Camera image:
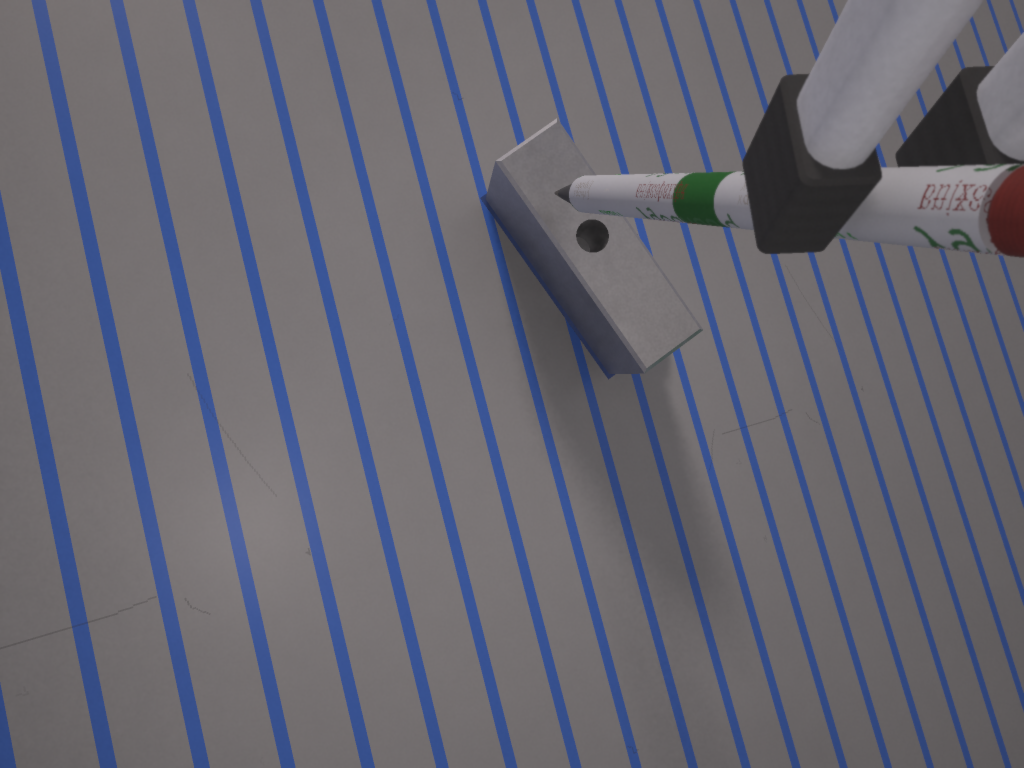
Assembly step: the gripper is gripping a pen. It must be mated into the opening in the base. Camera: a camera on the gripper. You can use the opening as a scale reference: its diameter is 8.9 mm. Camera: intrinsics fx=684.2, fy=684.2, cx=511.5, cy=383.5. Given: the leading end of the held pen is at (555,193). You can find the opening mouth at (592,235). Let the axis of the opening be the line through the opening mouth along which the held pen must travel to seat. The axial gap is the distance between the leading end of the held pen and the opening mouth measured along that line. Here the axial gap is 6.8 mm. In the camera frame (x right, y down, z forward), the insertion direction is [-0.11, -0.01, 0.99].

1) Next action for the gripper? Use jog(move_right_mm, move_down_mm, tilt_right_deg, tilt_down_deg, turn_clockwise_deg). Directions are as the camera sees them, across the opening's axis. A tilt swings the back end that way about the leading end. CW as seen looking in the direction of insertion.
jog(11.0, 9.3, -11, -15, 0)

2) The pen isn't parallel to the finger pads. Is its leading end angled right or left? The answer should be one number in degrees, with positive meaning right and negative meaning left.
-17
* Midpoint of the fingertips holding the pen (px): (860,201)
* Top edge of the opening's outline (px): (592,219)
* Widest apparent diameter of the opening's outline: 34 px
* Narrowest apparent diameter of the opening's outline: 32 px
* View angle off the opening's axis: 17°
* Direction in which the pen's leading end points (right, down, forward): [-0.29, -0.27, 0.92]
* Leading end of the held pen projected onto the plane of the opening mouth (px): (551,199)
